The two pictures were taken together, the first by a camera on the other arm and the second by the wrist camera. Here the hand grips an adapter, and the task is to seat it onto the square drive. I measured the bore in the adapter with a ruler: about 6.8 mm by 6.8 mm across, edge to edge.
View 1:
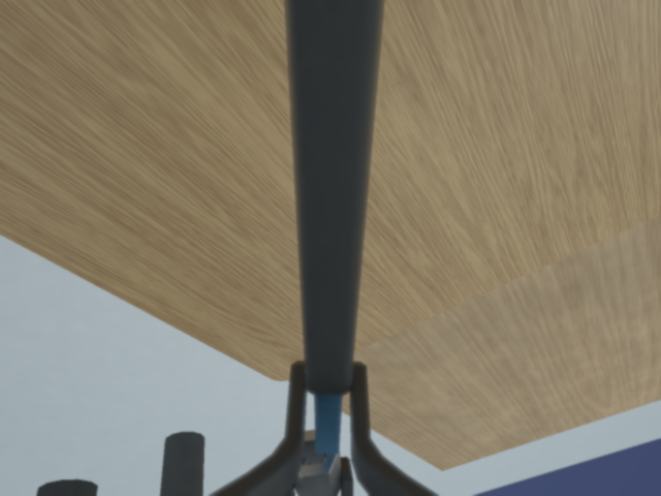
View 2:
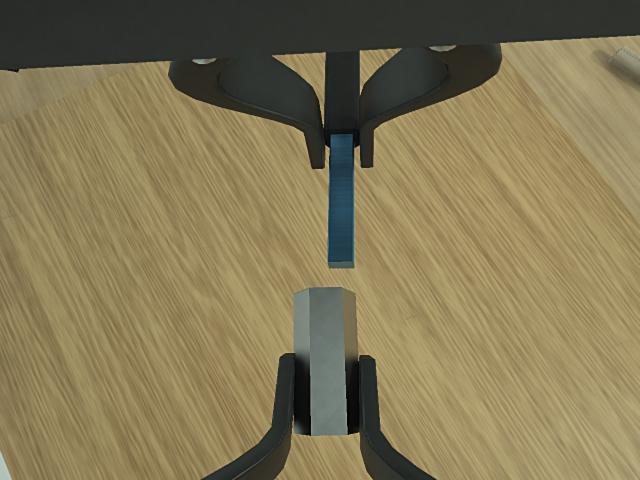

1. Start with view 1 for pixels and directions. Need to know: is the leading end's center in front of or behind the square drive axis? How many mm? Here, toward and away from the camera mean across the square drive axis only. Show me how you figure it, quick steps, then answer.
View 1: leading end at (313, 452), square drive at (327, 441)
View 2: leading end at (324, 292), square drive at (341, 265)
Let g be the gap along the axis, d the offset away from view 1's camera, and s the offset to the right in view 1
s ≈ -3.9 mm
In view 1 it looks 2.8 mm out along the axis: 0.38 g - 0.93 d - 0.04 s = 2.8
In view 2 it looks 6.6 mm out along the axis: 0.96 g + 0.26 d - 0.01 s = 6.6
Solving: g = 6.8 mm, d = 0.0 mm
=> 0.0 mm

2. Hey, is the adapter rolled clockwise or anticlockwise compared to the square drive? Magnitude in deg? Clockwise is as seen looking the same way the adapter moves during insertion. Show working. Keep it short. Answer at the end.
Across its leading end, its midline runs from (288, 455) to (338, 448)
Matched to the square drive, that would run from (288, 452) to (338, 451)
So it's rolled about 8° clockwise
=> Clockwise, 8°

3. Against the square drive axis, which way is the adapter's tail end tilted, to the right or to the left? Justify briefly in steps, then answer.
Leading end at (313, 452)
30 mm back along its center line: (318, 488)
If it were straight, that would be at (314, 488)
The difference has a component of 4.0 px to the right
At about 3.08 px/mm, that's 4.0 / 3.08 = 1.3 mm
Its tail end leans asin(1.3 / 30) = 2° that way, so its leading end points to the left
=> Right

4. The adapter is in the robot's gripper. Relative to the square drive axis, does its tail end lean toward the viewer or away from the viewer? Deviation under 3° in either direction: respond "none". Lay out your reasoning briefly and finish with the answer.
Leading end at (313, 452)
30 mm back along its center line: (318, 488)
If it were straight, that would be at (314, 488)
The difference has a component of 0.1 px away from the viewer
At about 3.31 px/mm, that's 0.1 / 3.31 = 0.0 mm
Its tail end leans asin(0.0 / 30) = 0° that way
=> none
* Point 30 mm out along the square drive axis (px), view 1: (326, 480)
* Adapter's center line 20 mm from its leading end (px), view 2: (326, 380)
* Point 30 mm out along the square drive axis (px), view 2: (340, 395)
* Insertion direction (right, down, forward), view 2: [0.02, -0.95, 0.32]
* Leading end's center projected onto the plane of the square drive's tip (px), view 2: (325, 265)
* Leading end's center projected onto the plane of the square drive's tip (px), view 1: (312, 441)

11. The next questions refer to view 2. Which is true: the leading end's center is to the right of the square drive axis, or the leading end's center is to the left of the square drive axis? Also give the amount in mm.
Left, 3.9 mm

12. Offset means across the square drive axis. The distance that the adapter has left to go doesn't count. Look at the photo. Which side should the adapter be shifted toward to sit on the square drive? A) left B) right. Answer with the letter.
B
